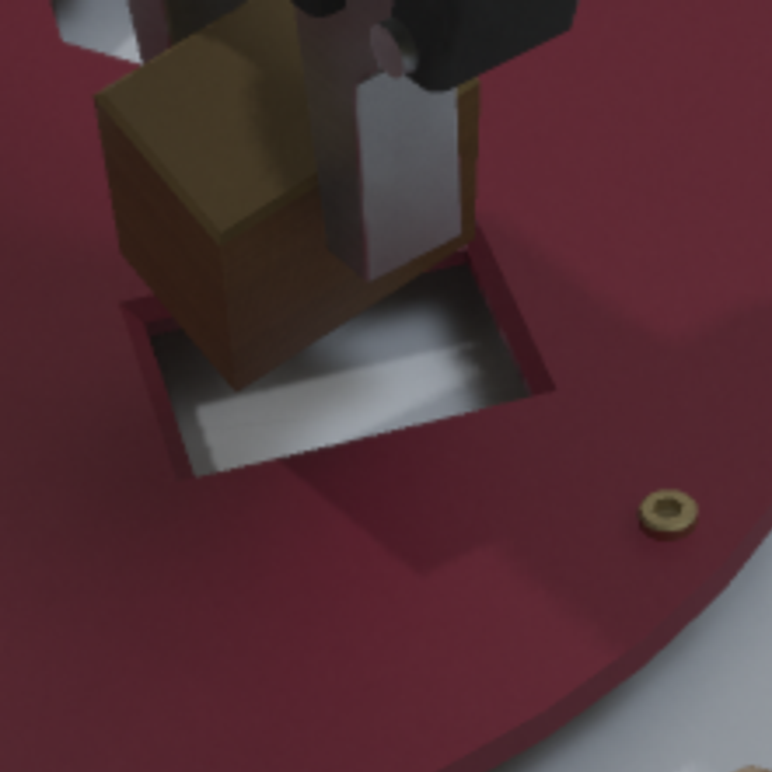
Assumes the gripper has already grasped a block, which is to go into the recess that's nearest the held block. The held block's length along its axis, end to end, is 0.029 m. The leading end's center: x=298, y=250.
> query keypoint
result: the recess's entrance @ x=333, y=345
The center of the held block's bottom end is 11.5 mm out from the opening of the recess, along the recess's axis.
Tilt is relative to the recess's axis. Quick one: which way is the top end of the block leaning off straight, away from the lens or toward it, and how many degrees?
Toward the lens, 21°

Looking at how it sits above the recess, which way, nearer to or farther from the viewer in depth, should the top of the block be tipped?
Away from the viewer

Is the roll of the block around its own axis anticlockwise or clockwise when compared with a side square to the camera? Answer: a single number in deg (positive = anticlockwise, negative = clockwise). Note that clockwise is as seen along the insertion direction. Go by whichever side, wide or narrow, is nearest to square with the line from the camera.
+33

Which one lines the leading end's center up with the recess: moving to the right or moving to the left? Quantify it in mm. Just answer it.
2.1 mm right

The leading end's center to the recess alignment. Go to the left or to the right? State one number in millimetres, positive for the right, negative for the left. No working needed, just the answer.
+2.1

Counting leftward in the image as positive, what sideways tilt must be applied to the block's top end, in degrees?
3°

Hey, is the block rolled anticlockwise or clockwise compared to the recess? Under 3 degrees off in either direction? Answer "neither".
anticlockwise

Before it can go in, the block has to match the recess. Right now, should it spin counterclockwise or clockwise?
clockwise

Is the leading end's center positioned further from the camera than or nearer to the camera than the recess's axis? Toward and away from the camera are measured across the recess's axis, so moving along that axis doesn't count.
further

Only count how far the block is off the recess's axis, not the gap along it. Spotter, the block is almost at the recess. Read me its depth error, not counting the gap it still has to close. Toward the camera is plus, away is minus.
-1.6 mm
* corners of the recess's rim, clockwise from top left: x=140, y=309, x=464, y=235, x=532, y=382, x=192, y=464
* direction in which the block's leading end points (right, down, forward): [-0.07, 0.34, 0.94]
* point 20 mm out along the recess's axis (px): x=310, y=187
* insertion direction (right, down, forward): [0.03, 0.65, 0.76]
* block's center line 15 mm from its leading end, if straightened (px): x=279, y=125
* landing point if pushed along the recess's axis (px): x=312, y=338
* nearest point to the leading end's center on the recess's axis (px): x=320, y=257
